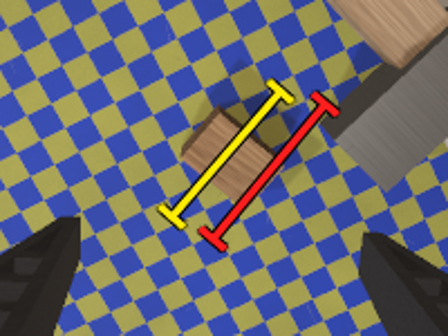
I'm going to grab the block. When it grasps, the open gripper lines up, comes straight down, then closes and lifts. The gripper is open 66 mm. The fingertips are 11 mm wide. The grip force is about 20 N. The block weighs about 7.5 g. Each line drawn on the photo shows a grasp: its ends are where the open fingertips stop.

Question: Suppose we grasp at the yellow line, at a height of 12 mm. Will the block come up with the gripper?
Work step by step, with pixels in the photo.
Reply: Open fingertips: (172, 216) and (280, 91)
Way in: clear.
The fingers overlap it by 4 mm from their tips.
Width at the pads: 22 mm
Once gripped, the pads press on it head-on.
Weight: about 7.5 g
Center of mass: (231, 156), 3 mm horizontally from the middle of where it's gripped
The pads can hold that.
Answer: Yes
